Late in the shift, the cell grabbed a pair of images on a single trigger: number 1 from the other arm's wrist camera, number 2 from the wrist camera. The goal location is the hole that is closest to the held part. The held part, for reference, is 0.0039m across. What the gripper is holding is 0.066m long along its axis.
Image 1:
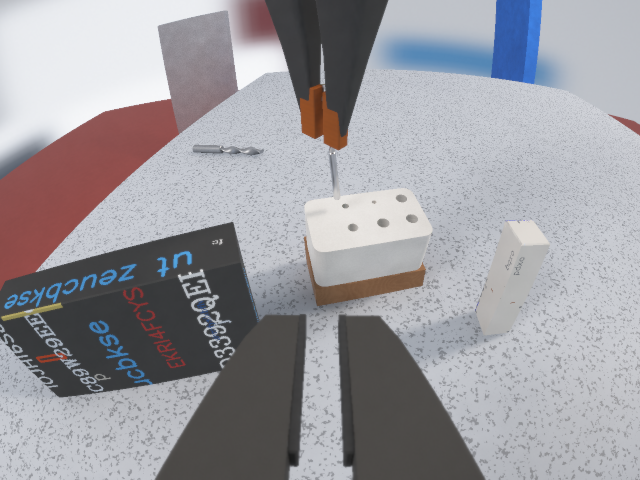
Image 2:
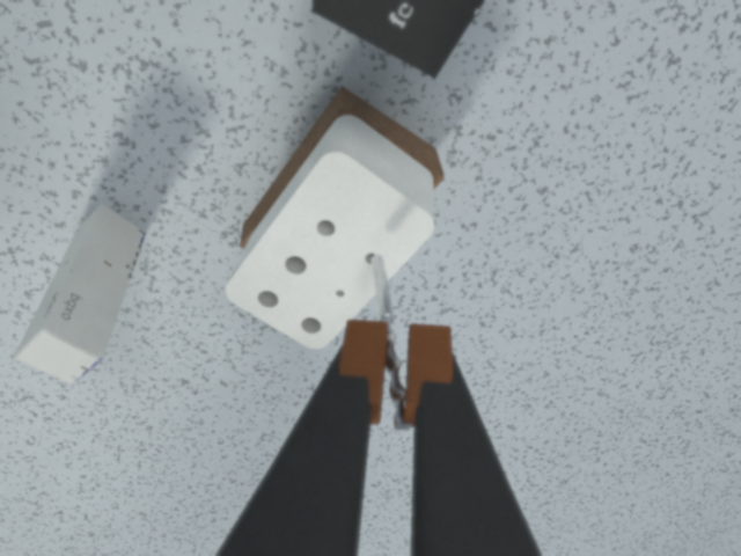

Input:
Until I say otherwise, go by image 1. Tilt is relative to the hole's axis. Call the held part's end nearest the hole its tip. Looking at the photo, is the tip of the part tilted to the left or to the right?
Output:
To the right.

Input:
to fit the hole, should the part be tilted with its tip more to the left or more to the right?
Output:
left

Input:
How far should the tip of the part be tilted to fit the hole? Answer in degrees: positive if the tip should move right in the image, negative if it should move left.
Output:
-6.3°

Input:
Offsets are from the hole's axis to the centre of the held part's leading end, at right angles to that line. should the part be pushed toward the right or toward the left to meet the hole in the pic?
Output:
toward the right

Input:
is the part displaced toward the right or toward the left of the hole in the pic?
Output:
toward the left

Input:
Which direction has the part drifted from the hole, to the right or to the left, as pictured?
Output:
It has drifted to the left.

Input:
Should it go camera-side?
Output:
No.

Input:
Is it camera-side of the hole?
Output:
Yes.

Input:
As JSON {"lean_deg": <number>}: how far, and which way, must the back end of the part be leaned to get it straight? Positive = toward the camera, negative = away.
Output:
{"lean_deg": 6.1}

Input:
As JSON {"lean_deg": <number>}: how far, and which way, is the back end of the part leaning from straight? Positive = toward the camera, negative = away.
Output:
{"lean_deg": -6.1}
